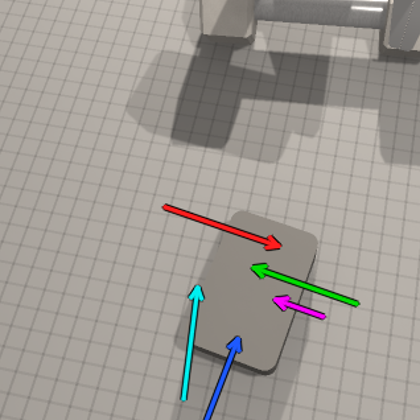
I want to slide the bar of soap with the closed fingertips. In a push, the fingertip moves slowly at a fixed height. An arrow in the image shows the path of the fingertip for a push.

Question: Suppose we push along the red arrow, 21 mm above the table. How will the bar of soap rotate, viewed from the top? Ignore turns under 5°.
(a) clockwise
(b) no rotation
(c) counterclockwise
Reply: a
